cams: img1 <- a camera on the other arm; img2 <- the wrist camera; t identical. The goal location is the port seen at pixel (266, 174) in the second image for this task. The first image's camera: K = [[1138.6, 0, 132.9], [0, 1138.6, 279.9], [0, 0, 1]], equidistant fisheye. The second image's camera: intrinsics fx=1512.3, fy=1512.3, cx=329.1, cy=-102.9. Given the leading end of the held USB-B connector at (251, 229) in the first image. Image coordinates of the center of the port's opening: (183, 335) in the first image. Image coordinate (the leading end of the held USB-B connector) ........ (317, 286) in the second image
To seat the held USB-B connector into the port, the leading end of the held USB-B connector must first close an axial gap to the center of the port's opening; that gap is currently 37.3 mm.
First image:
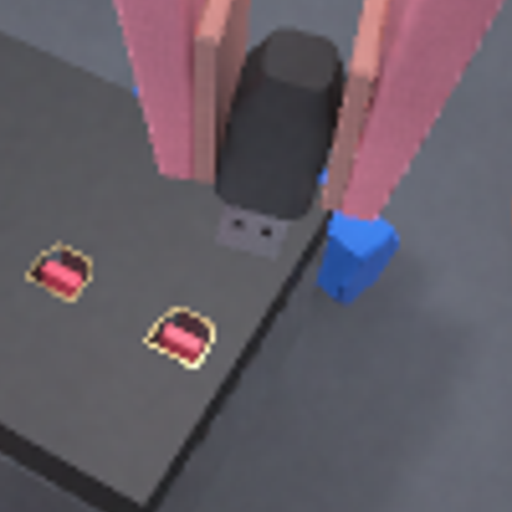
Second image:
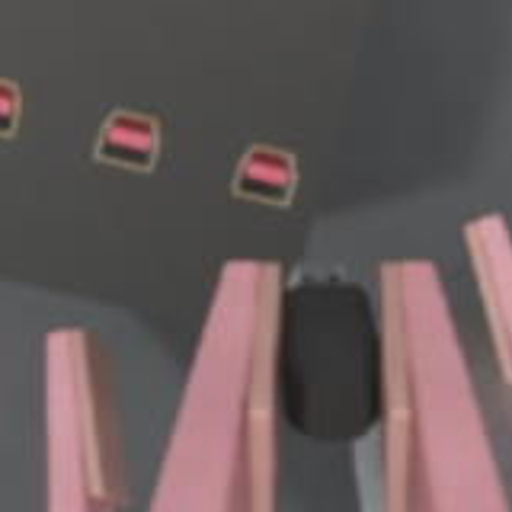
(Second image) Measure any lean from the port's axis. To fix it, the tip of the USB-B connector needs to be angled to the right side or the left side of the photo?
It needs to be angled to the right side.

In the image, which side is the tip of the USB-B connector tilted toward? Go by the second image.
Left

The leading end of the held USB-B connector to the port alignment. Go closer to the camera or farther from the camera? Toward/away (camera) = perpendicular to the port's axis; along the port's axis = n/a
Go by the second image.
closer

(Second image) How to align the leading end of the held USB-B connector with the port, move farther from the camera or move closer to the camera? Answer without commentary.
closer

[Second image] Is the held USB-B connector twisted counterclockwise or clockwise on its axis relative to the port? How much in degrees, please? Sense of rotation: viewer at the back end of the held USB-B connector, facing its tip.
counterclockwise, 15°

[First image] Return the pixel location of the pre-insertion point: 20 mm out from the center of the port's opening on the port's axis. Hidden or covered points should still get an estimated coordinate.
(192, 268)

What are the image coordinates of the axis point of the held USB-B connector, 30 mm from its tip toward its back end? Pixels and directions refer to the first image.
(294, 79)

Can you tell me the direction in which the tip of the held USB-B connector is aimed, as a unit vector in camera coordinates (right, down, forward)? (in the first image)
[-0.07, 0.50, 0.87]

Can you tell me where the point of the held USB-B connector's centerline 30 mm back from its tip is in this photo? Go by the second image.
(335, 394)

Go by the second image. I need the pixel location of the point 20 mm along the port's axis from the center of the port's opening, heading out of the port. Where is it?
(265, 220)

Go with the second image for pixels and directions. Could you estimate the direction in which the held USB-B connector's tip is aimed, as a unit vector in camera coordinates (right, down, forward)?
[-0.08, -0.17, 0.98]

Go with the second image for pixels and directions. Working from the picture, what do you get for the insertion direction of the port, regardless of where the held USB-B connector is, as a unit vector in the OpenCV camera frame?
[-0.03, -0.16, 0.99]

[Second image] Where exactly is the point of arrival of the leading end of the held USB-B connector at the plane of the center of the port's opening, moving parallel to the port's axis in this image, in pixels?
(313, 191)

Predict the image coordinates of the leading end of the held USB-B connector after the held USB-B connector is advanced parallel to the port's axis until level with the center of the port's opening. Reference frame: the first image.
(224, 362)

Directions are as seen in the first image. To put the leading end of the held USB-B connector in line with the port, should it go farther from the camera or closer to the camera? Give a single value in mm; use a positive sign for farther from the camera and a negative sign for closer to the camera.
3.6
